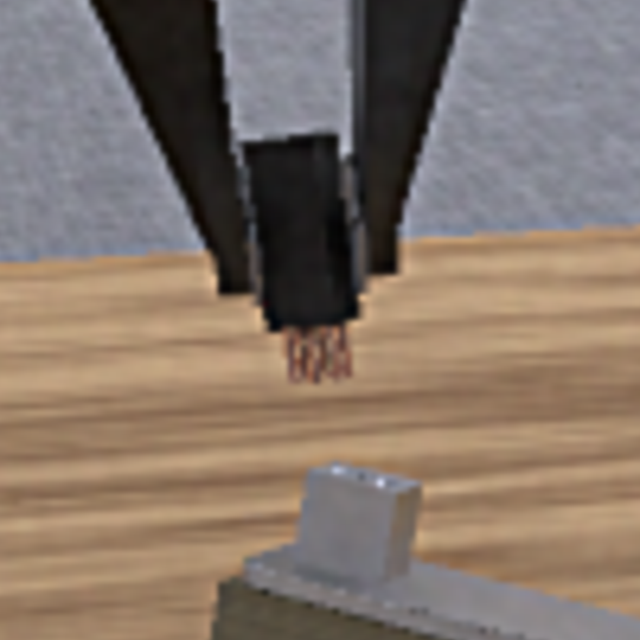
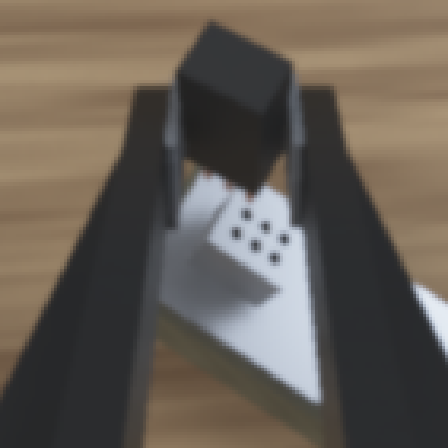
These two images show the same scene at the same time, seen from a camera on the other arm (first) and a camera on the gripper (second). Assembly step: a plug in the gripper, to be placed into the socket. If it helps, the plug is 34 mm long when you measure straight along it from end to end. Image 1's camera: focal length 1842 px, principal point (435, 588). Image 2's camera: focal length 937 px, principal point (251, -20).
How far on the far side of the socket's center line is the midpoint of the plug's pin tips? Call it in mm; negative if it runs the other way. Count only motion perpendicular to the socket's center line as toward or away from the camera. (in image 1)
4.0

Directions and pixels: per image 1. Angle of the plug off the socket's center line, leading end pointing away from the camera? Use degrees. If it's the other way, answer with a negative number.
-1

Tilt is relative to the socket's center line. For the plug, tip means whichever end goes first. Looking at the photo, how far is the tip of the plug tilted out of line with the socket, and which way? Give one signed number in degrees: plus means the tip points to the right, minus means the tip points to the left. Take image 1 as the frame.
17°

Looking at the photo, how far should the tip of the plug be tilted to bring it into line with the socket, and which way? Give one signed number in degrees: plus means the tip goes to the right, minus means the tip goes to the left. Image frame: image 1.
-17°

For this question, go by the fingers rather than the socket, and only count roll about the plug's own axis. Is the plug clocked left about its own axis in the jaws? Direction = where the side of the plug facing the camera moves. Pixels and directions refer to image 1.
yes

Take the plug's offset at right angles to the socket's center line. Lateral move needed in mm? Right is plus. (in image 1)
8.4 mm

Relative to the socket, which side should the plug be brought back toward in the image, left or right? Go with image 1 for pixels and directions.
Right

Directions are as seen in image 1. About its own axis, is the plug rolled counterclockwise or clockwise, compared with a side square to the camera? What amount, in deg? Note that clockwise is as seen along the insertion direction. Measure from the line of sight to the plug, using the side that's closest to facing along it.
Can't tell exactly from this view: somewhere between 47° clockwise and 4° counterclockwise. A closer look or another angle would help.
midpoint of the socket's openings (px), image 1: (366, 476)
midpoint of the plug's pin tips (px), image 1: (322, 380)
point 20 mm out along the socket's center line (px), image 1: (388, 338)
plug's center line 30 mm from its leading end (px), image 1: (291, 167)
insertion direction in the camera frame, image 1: [-0.17, 0.95, 0.25]
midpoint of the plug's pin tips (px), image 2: (234, 176)
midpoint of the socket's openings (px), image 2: (260, 236)
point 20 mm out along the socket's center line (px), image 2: (305, 197)
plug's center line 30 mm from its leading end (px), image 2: (234, 82)
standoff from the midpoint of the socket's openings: 11.9 mm
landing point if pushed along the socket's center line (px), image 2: (212, 201)
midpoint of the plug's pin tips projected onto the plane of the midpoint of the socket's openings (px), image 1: (309, 461)

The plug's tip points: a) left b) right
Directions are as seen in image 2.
b
